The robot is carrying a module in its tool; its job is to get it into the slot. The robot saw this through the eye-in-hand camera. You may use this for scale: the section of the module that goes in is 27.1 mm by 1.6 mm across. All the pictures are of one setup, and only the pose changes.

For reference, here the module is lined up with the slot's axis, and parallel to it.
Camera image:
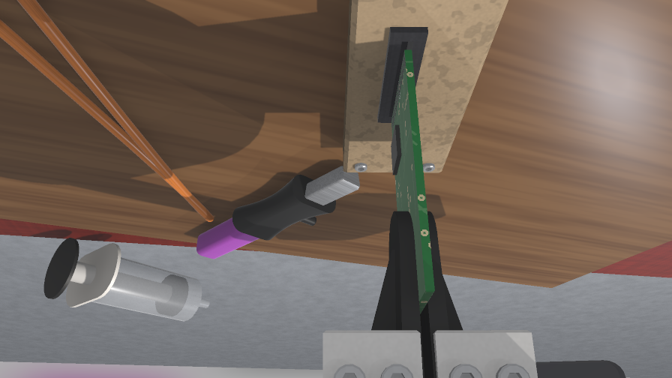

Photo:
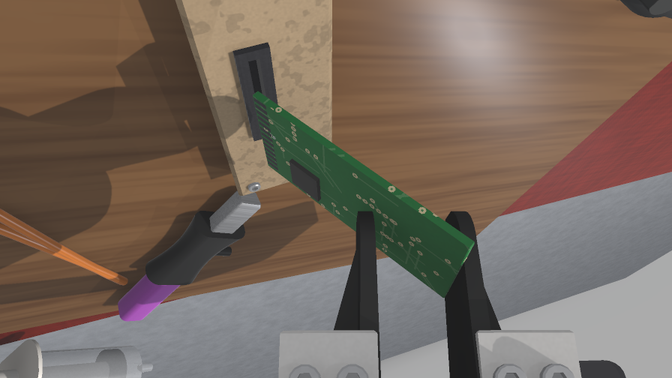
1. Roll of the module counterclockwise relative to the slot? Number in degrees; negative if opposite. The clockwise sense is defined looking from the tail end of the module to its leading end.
0
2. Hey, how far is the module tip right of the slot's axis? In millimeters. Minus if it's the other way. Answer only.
-2.2
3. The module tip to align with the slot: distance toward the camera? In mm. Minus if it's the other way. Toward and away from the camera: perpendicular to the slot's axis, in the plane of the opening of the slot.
-3.8
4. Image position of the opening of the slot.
[261, 99]
